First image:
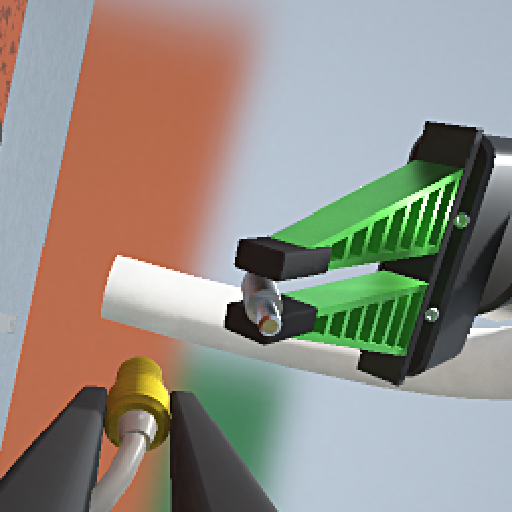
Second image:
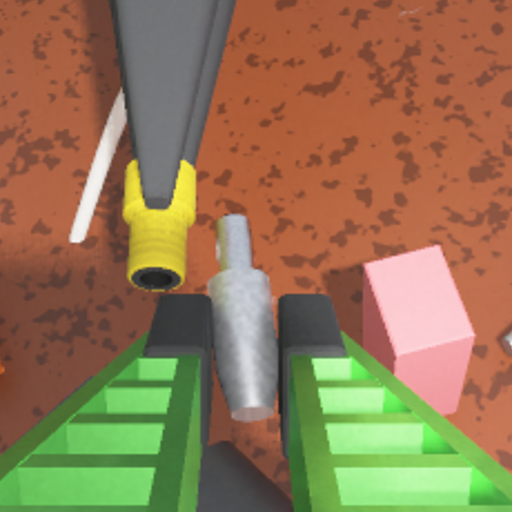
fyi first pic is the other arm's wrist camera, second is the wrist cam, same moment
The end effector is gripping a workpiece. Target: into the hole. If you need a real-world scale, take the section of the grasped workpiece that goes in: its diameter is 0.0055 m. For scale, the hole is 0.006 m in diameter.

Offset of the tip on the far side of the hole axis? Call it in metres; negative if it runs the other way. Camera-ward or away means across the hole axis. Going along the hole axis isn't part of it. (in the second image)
-0.0298

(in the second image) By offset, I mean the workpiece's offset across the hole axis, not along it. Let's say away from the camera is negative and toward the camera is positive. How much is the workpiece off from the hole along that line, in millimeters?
+29.8 mm

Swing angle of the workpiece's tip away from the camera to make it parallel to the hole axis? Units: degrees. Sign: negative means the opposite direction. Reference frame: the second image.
-0.9

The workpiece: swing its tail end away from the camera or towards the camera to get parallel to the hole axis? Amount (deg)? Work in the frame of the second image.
0.9 degrees away

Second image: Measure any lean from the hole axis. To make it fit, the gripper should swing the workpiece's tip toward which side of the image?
Right

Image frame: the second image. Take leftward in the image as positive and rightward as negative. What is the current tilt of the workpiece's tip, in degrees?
5.5°

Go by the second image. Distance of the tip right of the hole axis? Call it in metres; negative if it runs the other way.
0.0122

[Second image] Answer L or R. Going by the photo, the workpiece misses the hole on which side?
R
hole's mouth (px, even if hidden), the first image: (139, 377)
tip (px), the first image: (270, 326)
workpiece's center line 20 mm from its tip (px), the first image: (260, 293)
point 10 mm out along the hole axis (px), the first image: (140, 360)
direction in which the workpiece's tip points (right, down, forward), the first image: [-0.02, 0.51, -0.86]
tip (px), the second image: (231, 219)
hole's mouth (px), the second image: (156, 279)
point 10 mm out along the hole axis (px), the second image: (154, 328)
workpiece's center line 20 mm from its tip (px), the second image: (244, 338)
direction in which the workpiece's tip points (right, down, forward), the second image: [-0.10, -0.90, 0.43]
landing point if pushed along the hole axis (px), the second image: (231, 190)
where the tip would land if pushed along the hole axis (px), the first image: (274, 334)

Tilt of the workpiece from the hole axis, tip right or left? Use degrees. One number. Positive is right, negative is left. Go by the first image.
-2.3
